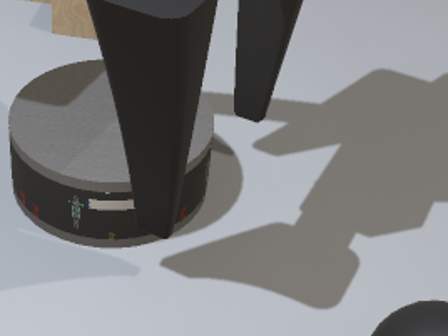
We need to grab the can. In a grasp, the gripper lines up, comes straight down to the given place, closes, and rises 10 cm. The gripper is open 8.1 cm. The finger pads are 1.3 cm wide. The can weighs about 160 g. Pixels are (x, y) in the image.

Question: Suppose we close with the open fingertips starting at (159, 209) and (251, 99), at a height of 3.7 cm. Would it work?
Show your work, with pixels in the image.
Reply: Way in: clear.
Between the pads: nothing. They close 0.2 cm short of it.
Answer: No
